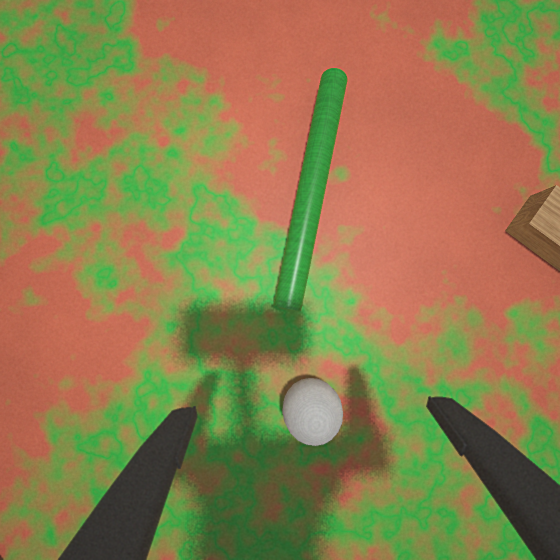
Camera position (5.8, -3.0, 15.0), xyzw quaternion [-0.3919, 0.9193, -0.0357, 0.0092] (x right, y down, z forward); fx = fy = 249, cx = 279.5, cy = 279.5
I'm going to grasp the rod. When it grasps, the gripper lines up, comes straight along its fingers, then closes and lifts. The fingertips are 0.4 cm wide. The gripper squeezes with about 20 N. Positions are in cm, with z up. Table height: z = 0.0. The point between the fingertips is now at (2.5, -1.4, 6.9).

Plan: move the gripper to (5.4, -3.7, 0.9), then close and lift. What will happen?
It's held firmly, and lifts cleanly.

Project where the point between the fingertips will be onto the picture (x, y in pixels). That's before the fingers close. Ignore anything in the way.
(291, 293)

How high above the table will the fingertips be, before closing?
0.9 cm
